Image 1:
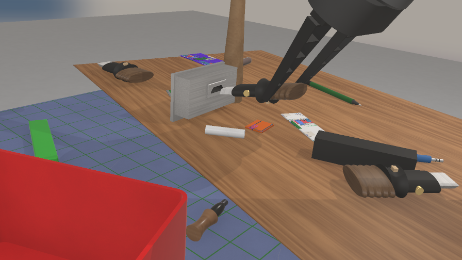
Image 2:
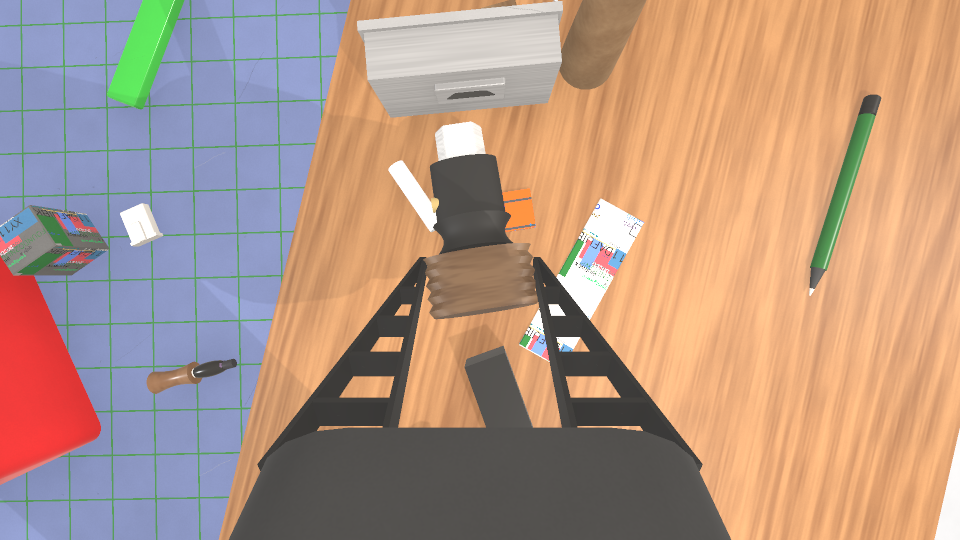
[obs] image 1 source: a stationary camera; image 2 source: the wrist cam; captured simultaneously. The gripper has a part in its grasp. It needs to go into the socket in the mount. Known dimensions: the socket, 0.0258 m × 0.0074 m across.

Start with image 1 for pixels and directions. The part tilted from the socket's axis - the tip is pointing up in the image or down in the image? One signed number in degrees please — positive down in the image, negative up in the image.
12.9

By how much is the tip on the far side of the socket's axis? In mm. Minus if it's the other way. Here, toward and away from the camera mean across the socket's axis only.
-9.4

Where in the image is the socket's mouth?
[217, 88]

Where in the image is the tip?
[224, 90]

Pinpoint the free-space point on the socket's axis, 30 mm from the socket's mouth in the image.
[236, 94]

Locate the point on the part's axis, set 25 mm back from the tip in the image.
[242, 90]

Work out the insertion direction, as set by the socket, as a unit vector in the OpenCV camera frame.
[-0.80, -0.29, 0.53]

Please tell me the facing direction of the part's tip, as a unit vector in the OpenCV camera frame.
[-0.84, -0.07, 0.55]

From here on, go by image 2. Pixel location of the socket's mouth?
[470, 94]

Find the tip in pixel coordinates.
[457, 126]

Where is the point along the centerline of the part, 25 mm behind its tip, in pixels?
[464, 170]

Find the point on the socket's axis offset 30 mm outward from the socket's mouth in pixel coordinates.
[475, 151]

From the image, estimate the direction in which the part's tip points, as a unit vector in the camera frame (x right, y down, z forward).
[-0.15, -0.96, 0.23]

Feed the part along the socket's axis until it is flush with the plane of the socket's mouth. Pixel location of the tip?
[454, 92]

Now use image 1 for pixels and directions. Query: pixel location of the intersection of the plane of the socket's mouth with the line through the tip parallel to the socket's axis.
[213, 86]
